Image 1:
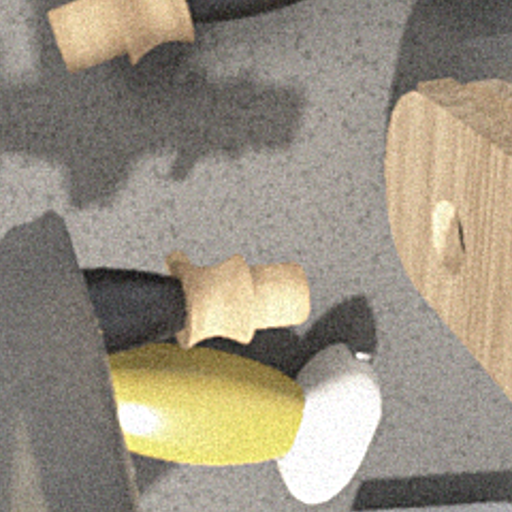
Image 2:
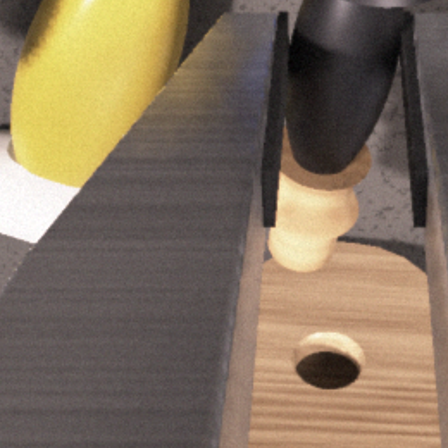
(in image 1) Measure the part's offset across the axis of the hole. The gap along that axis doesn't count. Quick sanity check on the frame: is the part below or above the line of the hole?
Below
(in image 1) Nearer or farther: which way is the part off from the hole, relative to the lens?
Farther
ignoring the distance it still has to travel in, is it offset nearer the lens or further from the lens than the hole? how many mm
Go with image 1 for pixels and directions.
further from the lens, 2.8 mm
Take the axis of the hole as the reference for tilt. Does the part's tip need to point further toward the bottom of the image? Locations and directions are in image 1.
No
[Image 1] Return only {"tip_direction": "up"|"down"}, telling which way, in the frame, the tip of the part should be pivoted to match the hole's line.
{"tip_direction": "up"}
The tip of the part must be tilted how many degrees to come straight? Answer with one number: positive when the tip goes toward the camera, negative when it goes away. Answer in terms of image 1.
+7°
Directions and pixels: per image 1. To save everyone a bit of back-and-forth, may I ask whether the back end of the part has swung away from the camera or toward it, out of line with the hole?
Toward
